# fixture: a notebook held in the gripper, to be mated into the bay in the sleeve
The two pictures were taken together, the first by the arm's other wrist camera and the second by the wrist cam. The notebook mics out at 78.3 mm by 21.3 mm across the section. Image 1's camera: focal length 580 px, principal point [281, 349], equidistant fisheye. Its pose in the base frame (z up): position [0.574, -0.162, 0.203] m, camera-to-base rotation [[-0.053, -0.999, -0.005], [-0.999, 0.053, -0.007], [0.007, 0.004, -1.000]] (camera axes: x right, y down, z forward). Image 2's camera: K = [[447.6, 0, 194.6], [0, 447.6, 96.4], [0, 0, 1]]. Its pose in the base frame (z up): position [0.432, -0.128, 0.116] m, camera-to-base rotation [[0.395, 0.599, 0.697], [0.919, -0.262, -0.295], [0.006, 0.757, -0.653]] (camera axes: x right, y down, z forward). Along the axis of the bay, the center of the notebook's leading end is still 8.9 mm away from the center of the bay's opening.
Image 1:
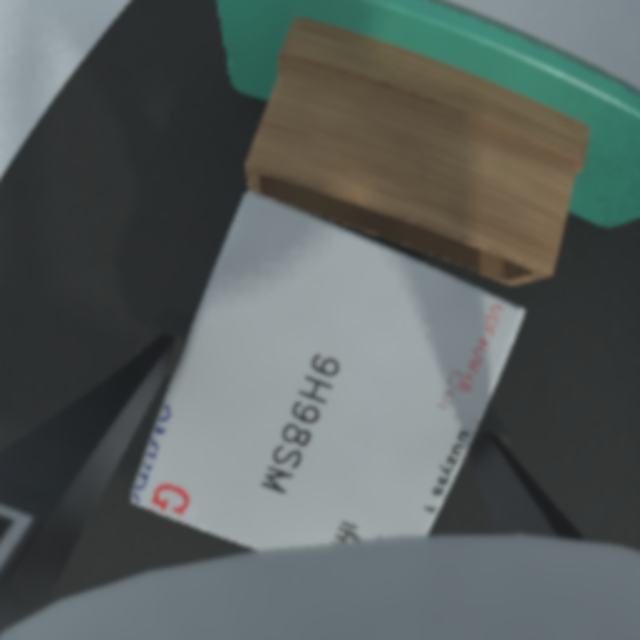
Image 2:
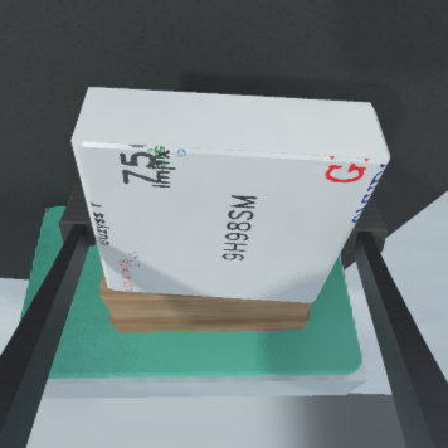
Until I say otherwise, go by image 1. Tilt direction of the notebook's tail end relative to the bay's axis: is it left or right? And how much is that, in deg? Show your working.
Leading end at [385, 252]
50 mm back along its center line: [314, 425]
If it were straight, that would be at [326, 432]
The difference has a component of 14.1 px left
At about 3.76 px/mm, that's 14.1 / 3.76 = 3.8 mm
Its tail end leans asin(3.8 / 50) = 4° that way, so its leading end points right
Final answer: left, 4°
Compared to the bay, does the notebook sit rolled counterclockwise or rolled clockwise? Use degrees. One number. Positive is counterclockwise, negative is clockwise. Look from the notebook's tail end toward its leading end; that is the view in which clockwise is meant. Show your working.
Across its leading end, its midline runs from [248, 196] to [509, 308]
Matched to the bay, that would run from [249, 197] to [512, 308]
So it's rolled about 3° clockwise
Final answer: -3
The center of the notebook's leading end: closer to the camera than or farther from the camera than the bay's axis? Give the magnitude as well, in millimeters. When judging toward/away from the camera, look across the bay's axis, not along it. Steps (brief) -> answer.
Image 1: leading end at [385, 252], bay at [395, 229]
Image 2: leading end at [212, 269], bay at [207, 257]
Let g be the gap along the axis, d the offset away from image 1's camera, and s the offset to the right in image 1
s ≈ -0.8 mm
In image 1 it looks 6.5 mm out along the axis: 0.97 g + 0.25 d = 6.5
In image 2 it looks -4.5 mm out along the axis: 0.36 g + 0.93 d - 0.11 s = -4.5
Solving: g = 8.9 mm, d = -8.4 mm
Final answer: closer, 8.4 mm
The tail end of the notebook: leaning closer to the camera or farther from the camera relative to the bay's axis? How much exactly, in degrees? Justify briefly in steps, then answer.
If it were straight, the notebook would be seen about 78° from end-on
It's seen about 83° from end-on
Its tail end leans 83 - 78 = 5° farther from the camera, so its leading end points closer to the camera
Final answer: farther, 5°
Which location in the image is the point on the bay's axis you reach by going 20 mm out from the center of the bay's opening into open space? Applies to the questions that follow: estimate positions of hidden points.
[374, 296]
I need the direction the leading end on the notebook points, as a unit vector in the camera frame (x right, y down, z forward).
[0.37, -0.92, -0.09]
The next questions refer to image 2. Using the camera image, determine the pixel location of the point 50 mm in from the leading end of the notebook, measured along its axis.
[221, 197]
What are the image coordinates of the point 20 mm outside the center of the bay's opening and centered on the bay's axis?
[206, 238]
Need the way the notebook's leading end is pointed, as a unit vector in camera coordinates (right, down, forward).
[-0.03, 0.72, 0.69]
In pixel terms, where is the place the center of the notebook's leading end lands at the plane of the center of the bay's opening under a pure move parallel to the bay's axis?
[212, 277]
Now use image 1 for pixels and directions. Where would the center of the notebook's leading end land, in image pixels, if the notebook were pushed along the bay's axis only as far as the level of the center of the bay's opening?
[394, 221]
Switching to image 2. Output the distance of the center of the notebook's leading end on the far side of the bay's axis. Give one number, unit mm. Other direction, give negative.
-8.2
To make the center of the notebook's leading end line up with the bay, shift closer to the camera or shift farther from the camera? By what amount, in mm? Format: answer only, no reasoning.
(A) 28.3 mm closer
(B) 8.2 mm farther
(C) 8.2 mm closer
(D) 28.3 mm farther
B
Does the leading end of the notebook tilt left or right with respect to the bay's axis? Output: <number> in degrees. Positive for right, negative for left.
-4
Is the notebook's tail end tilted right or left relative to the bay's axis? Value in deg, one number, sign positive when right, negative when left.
4
